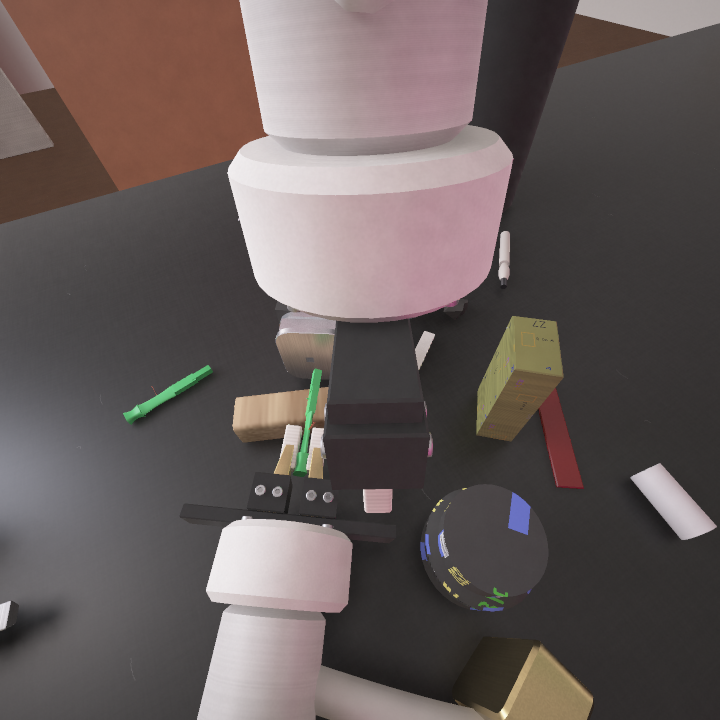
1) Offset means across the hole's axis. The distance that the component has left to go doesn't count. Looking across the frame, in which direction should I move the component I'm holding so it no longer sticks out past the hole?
To the left.
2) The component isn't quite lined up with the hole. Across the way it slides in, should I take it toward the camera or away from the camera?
away
